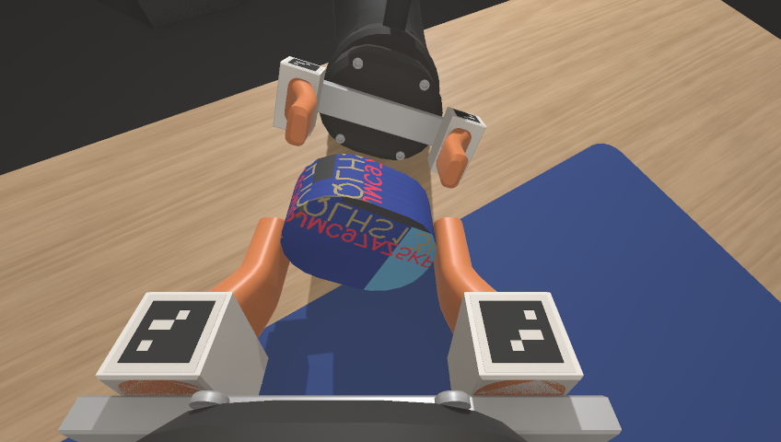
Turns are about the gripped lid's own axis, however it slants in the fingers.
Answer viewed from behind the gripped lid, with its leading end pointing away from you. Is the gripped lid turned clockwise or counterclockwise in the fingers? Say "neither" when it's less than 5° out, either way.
Clockwise

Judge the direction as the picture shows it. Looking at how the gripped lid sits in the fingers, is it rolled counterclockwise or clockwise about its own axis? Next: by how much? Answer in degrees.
Clockwise, 27°

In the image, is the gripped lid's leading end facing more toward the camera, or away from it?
Away

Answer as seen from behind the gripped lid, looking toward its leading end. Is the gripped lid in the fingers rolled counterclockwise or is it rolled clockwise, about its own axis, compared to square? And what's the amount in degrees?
Clockwise, 27°
